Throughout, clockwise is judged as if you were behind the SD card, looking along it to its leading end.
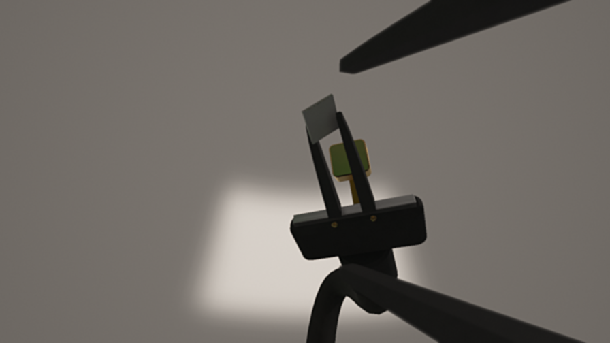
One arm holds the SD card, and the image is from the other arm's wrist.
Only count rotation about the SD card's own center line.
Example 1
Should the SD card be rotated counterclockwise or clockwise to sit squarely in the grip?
Counterclockwise
